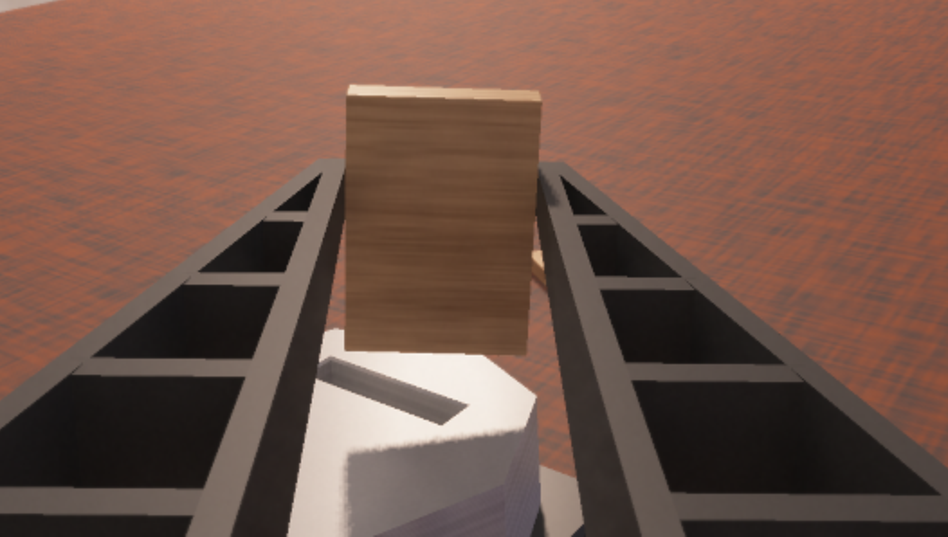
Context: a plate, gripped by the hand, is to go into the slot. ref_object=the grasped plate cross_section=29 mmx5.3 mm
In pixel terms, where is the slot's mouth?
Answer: (382, 388)
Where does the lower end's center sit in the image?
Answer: (435, 345)
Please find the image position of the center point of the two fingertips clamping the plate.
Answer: (441, 180)
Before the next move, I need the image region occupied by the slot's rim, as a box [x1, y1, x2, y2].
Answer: [305, 357, 465, 423]
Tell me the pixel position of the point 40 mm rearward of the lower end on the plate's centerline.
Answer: (443, 111)
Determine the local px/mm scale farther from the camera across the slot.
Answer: 3.0
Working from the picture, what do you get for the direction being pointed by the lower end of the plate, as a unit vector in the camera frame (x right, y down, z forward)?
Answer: [-0.03, 0.95, 0.31]
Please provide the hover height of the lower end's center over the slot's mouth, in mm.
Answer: 9.3 mm
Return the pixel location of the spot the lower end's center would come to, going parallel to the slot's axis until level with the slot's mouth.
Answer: (439, 397)
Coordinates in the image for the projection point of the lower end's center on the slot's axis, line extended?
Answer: (378, 338)
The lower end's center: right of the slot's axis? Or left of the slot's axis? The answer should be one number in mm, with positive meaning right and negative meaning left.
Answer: 9.2
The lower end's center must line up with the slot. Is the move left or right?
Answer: Left
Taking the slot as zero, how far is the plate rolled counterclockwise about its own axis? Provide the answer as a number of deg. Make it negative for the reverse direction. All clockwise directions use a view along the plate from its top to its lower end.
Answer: 38.0
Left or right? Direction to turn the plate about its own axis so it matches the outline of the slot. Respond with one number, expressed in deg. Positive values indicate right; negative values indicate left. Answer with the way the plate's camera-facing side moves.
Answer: -38.0
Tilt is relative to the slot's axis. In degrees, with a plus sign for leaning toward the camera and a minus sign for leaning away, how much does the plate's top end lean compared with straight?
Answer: +2.7°
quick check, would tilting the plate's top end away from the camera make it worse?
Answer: no
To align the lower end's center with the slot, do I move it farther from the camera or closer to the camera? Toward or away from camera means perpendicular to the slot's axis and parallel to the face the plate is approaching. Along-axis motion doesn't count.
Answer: Farther
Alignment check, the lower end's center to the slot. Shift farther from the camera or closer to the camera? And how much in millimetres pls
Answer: Farther, 4.4 mm
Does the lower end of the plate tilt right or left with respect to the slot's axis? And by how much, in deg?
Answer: Left, 5.0°
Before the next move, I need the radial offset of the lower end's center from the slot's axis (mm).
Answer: 10.2 mm
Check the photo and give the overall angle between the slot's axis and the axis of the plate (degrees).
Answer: 5.7°
